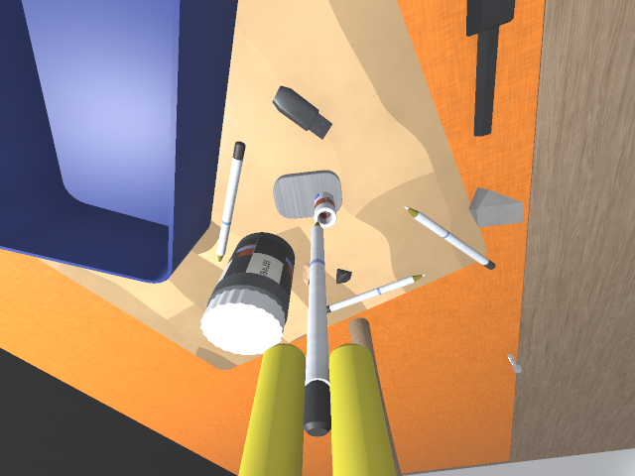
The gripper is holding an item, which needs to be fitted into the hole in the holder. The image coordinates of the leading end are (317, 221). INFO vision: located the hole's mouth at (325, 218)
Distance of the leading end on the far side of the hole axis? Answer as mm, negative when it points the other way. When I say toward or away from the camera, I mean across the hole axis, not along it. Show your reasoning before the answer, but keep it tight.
Leading end at (317, 221), hole at (325, 218)
Gap along the axis ≈ 3.6 mm
Pushed straight in, it lands at (317, 218)
Its miss has a component of 0.1 px away from the camera
Scale that way ≈ 1.29 px/mm
Offset = 0.1 / 1.29 = 0.1 mm
Answer: +0.1
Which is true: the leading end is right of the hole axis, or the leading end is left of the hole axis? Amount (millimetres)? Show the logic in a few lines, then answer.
Leading end at (317, 221), hole at (325, 218)
Gap along the axis ≈ 3.6 mm
Pushed straight in, it lands at (317, 218)
Its miss has a component of 8.1 px left
Scale that way ≈ 1.45 px/mm
Offset = 8.1 / 1.45 = 5.6 mm
Answer: Left, 5.6 mm
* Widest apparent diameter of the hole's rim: 14 px
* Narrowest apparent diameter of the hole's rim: 13 px
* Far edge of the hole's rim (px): (325, 224)
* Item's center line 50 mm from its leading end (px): (317, 268)
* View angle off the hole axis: 27°
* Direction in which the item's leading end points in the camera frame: [0.00, -0.53, 0.85]
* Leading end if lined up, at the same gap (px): (325, 220)
